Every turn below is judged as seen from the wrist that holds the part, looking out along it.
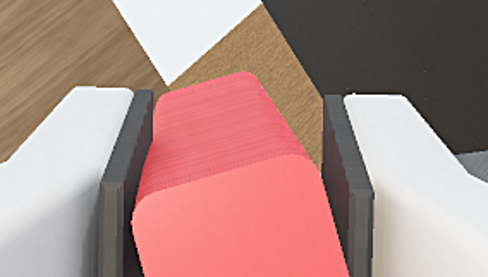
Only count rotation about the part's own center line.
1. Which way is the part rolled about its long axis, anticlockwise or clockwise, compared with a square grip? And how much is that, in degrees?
17.0 deg anticlockwise
